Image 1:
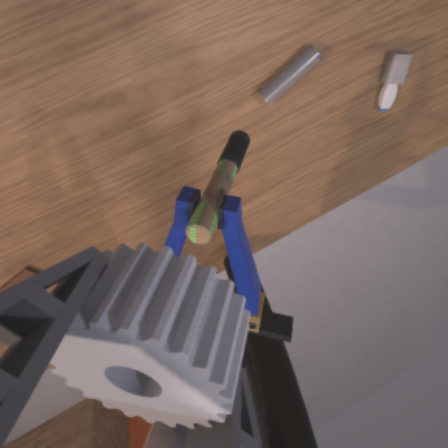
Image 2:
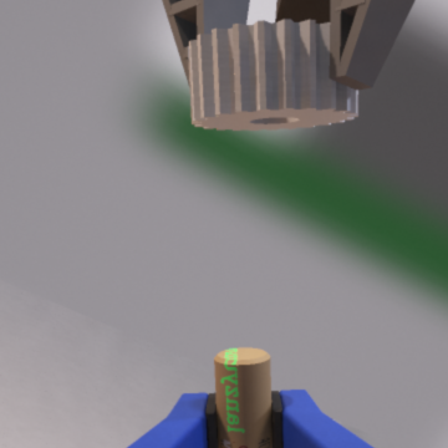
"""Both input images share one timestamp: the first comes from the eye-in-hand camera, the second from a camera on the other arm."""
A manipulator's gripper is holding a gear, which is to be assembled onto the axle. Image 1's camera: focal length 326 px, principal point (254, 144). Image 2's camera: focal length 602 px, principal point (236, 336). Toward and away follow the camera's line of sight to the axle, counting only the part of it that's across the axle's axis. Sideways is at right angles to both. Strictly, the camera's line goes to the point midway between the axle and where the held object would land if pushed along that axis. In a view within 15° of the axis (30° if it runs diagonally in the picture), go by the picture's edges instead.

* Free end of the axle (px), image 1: (197, 235)
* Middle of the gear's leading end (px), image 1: (168, 301)
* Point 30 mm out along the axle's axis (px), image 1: (174, 289)
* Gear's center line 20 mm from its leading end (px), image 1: (133, 381)
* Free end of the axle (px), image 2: (242, 353)
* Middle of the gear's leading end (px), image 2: (274, 120)
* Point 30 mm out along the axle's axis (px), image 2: (237, 227)
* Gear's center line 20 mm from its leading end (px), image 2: (272, 44)
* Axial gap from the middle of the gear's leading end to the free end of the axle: 57.7 mm
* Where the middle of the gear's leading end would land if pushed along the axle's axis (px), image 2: (278, 320)
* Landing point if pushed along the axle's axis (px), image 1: (223, 177)

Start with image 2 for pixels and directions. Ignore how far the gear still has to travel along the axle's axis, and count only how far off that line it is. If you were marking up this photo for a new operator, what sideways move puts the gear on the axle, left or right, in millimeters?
Left, 10.1 mm

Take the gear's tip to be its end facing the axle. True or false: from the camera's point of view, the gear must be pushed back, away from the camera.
False

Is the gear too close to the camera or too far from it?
Too far

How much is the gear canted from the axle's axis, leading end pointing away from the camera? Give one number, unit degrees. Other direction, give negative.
0
